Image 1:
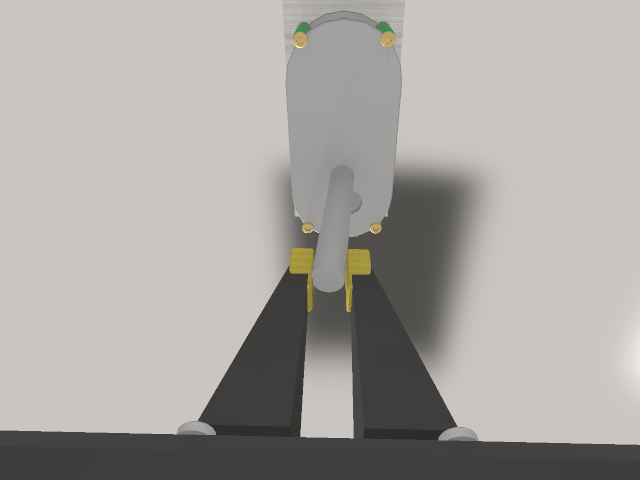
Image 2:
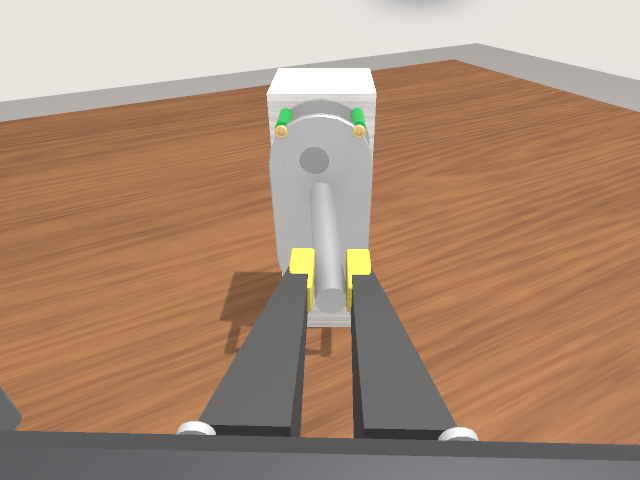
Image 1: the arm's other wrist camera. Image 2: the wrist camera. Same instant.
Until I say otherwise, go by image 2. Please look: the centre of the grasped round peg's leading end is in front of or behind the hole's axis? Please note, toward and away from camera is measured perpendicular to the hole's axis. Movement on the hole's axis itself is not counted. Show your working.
Image 2: tip at (321,192), hole at (314,160)
Image 1: tip at (342,175), hole at (348,202)
Let g be the gap along the axis, d the offset away from image 2's camera, and s the offset to the right in image 2
s ≈ 3.4 mm
In image 2 it looks 11.3 mm out along the axis: 0.4 g + 0.91 d - 0.02 s = 11.3
In image 1 it looks -9.7 mm out along the axis: 0.49 g - 0.86 d - 0.13 s = -9.7
Solving: g = 1.7 mm, d = 11.7 mm
Final answer: Behind
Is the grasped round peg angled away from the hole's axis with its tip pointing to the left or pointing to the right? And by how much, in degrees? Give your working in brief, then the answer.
Tip at (321,192)
50 mm back along its center line: (329,278)
If it were straight, that would be at (316,278)
The difference has a component of 13.2 px to the right
At about 3.64 px/mm, that's 13.2 / 3.64 = 3.6 mm
Its back end leans asin(3.6 / 50) = 4° that way, so its tip points to the left
Final answer: Left, 4°
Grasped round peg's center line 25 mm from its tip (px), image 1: (337,210)
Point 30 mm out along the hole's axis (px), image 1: (350,248)
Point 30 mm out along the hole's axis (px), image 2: (310,201)
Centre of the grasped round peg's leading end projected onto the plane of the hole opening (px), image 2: (321,190)
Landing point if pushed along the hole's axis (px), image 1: (342,173)
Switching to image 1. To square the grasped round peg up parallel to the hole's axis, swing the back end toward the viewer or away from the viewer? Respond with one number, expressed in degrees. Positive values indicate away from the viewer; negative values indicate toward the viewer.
0
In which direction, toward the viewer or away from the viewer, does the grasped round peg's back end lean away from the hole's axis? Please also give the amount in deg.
0°
